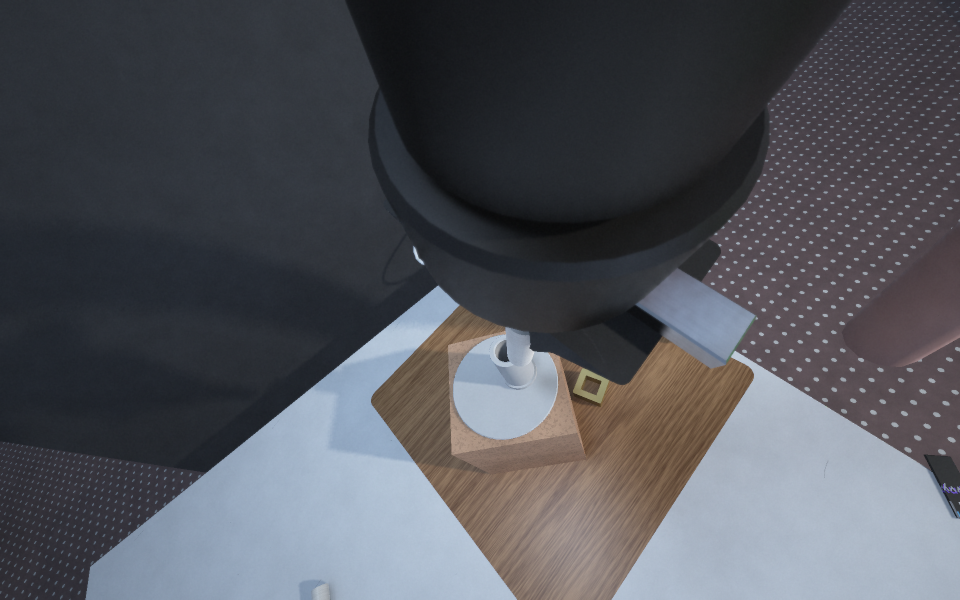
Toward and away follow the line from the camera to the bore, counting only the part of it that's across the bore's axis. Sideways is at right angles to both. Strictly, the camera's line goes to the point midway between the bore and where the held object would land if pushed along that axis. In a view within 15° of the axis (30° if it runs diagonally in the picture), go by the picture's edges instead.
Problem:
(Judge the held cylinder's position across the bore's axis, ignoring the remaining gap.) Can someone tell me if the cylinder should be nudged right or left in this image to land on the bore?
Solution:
It should be nudged left.
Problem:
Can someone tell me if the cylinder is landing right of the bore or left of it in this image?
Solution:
It's landing right of it.
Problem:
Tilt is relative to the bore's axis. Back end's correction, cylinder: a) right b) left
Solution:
b
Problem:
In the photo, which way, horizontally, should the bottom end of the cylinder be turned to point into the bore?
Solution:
Right
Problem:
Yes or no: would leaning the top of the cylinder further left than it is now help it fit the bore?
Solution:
yes
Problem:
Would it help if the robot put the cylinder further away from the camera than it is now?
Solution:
Yes
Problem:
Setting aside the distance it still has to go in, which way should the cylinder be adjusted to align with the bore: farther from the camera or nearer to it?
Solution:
Farther
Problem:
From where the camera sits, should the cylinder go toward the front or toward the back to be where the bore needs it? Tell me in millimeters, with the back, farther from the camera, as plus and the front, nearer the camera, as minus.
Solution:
+26.9 mm
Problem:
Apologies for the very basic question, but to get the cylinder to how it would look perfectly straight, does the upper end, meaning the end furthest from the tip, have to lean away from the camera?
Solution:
Yes
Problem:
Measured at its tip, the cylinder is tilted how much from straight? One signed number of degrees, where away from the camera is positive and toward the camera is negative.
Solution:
+19°
